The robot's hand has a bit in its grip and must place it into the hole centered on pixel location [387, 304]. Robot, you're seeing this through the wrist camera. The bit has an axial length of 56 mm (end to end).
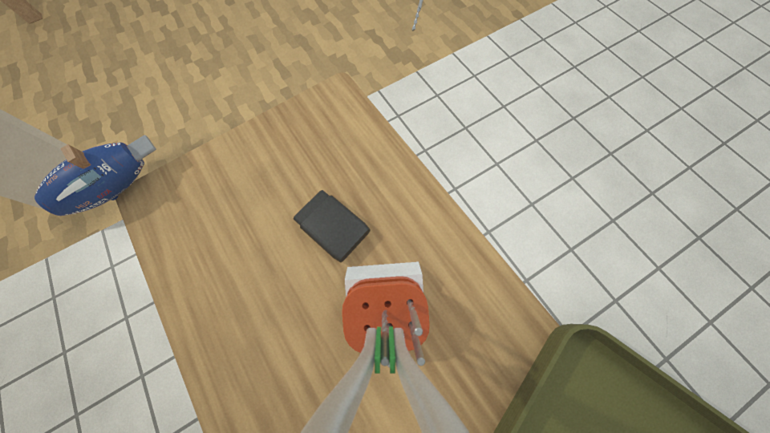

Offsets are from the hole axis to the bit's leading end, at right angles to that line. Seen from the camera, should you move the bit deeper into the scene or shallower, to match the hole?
Shallower
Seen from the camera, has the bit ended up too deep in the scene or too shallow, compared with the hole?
Too deep
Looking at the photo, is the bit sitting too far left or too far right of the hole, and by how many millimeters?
Too far left, 1.8 mm
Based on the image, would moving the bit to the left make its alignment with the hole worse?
Yes
